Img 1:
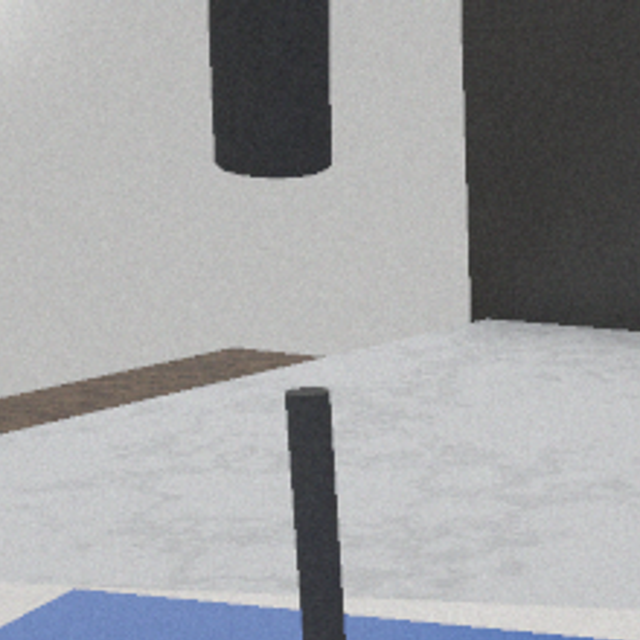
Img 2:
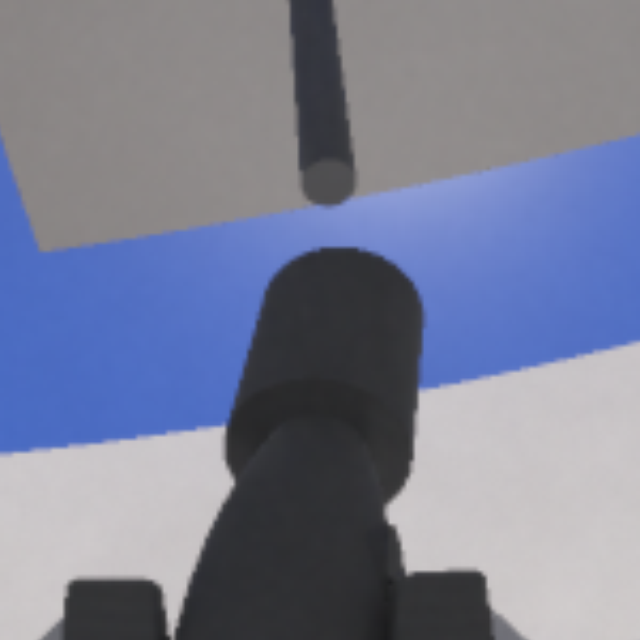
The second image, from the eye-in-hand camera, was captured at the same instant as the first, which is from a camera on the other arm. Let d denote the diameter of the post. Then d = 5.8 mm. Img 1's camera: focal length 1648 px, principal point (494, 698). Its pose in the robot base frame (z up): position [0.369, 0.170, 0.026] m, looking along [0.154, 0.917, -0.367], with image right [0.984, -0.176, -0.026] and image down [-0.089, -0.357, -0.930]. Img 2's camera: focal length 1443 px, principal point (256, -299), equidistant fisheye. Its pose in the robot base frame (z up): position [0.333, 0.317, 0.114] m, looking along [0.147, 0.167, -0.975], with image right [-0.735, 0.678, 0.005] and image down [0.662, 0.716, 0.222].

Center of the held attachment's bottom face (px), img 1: (273, 164)
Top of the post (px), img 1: (307, 391)
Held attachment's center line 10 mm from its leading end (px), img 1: (271, 76)
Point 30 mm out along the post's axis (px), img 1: (290, 143)
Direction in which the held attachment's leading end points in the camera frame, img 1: [-0.04, 0.86, 0.51]
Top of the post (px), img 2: (328, 183)
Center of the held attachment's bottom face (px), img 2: (342, 314)
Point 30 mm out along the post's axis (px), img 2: (346, 364)
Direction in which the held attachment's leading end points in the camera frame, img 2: [0.14, -0.12, 0.98]
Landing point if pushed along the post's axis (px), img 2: (326, 151)
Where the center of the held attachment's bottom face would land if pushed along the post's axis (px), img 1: (289, 396)

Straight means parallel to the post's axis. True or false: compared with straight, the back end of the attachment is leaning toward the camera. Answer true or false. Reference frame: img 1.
true

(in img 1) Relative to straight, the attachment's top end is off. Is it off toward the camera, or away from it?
toward

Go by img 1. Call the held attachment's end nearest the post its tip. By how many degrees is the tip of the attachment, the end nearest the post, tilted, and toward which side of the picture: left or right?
3° to the left

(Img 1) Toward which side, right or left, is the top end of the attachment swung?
right

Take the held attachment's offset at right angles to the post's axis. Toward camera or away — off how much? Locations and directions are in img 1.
3.1 mm toward the camera.

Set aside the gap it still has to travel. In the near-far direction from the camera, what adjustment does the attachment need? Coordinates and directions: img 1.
Move it farther from the camera.
